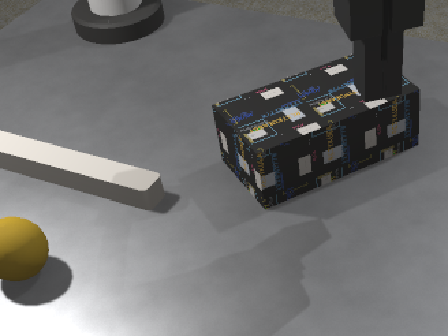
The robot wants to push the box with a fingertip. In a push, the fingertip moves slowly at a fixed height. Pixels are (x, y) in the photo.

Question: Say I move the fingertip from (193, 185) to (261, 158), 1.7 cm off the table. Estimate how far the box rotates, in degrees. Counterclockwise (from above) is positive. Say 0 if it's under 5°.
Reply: 0
